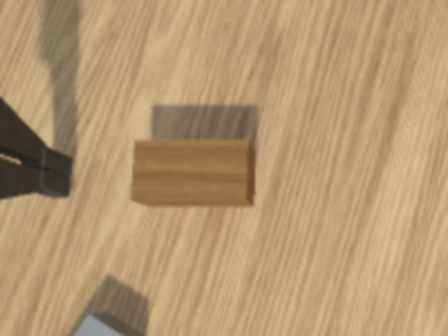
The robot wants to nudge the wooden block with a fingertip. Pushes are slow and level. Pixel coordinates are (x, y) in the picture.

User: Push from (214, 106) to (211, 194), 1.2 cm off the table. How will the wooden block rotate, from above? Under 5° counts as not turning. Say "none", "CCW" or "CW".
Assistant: CW
